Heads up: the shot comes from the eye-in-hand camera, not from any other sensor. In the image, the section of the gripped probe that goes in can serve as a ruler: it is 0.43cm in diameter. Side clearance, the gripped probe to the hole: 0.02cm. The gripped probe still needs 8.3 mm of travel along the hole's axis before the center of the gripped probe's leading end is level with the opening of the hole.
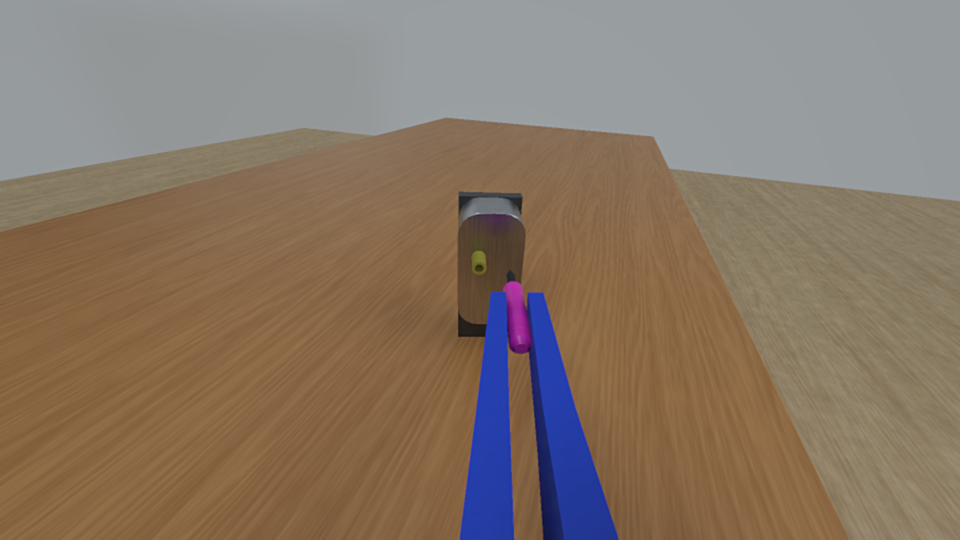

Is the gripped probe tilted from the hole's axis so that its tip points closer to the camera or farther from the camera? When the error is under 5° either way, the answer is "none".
none
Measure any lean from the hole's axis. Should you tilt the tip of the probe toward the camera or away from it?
toward
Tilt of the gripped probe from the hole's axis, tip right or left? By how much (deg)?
Right, 2°
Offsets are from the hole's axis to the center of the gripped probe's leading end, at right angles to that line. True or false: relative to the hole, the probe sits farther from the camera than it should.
False
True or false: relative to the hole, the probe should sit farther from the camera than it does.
True
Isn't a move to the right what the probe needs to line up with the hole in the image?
No
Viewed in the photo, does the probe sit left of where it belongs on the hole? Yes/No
No
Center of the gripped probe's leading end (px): (509, 270)
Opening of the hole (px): (479, 268)
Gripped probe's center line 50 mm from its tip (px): (519, 335)
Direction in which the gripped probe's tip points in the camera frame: [-0.01, -0.45, 0.89]
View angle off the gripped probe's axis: 28°
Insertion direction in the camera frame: [-0.05, -0.49, 0.87]
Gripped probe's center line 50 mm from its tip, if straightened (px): (523, 339)
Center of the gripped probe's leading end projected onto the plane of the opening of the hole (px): (508, 261)
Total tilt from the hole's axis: 3°
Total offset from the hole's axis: 15.3 mm
